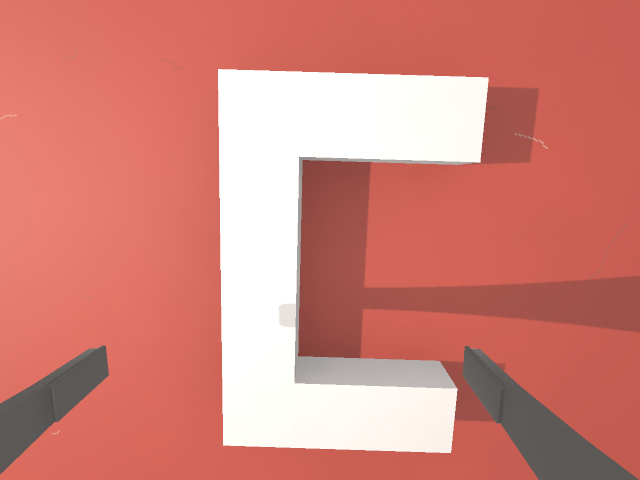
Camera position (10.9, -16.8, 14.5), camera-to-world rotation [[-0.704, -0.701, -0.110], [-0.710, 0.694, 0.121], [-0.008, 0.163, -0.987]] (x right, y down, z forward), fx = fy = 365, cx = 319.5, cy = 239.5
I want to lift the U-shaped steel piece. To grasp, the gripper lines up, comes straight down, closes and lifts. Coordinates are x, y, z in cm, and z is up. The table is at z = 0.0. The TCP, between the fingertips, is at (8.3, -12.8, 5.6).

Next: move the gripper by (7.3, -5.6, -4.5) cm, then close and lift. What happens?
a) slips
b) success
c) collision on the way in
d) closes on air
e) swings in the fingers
d

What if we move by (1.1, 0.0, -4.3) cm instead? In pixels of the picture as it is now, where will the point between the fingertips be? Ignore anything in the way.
(275, 284)

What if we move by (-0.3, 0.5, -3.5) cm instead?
(291, 326)

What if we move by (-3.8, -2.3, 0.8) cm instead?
(459, 416)
